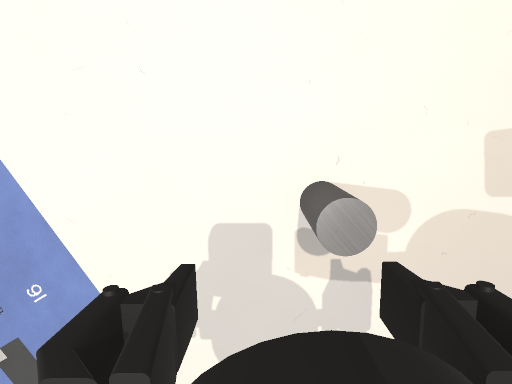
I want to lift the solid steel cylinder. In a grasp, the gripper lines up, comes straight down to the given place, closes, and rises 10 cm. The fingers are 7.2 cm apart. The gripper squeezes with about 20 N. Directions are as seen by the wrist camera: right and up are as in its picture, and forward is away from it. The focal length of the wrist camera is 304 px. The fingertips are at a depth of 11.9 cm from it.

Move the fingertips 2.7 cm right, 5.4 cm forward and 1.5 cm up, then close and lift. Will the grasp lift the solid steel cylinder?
Yes
